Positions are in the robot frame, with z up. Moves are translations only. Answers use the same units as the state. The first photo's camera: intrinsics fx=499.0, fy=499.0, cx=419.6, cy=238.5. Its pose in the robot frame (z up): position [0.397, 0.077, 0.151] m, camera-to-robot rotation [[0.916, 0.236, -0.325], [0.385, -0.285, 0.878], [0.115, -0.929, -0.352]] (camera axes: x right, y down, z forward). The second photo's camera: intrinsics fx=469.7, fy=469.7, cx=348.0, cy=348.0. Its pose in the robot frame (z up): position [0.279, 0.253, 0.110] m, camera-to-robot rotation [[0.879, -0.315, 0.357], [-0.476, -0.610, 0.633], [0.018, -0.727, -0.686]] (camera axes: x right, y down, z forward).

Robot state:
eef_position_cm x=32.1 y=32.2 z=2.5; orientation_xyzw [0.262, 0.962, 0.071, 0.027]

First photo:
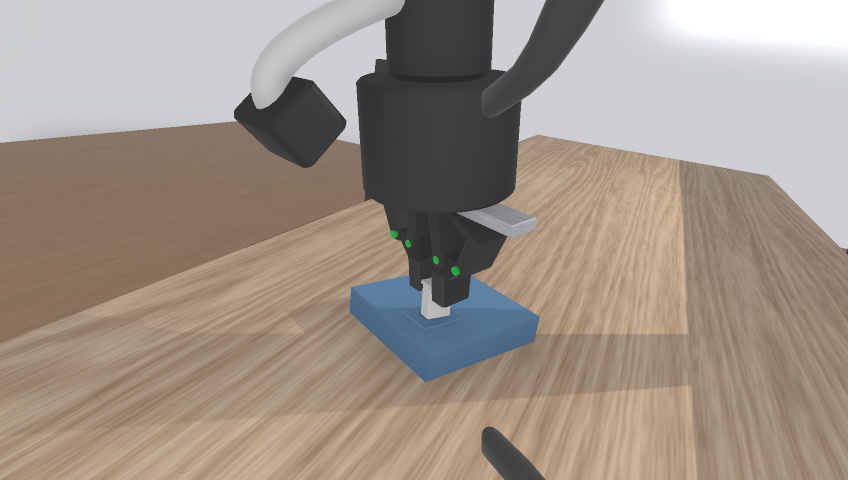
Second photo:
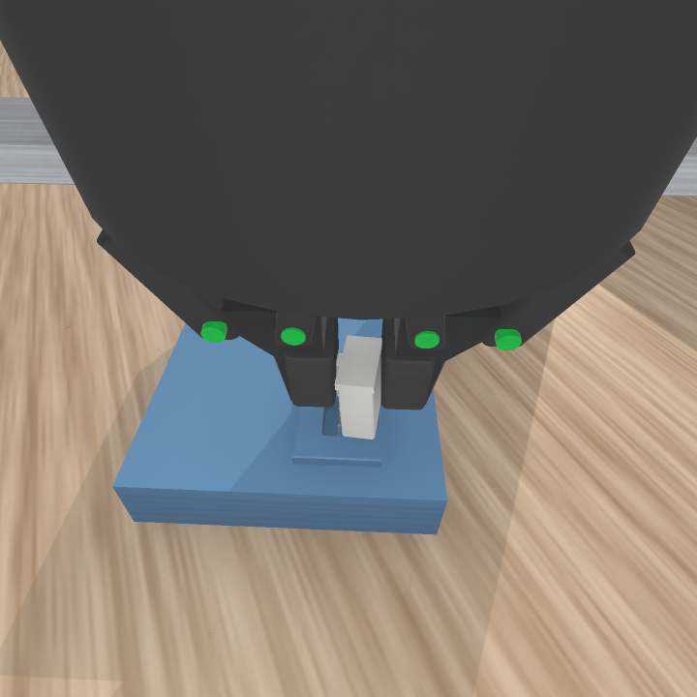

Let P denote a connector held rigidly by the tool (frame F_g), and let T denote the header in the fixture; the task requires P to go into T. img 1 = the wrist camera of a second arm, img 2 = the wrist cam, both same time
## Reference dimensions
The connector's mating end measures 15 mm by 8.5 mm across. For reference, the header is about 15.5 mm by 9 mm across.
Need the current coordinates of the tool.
x=32.1 y=32.2 z=2.5
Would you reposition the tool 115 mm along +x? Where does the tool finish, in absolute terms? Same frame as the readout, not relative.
x=43.6 y=32.2 z=2.5
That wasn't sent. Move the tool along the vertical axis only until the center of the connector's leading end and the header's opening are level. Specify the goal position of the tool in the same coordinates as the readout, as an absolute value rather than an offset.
x=32.1 y=32.2 z=2.1
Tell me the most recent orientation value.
[0.262, 0.962, 0.071, 0.027]
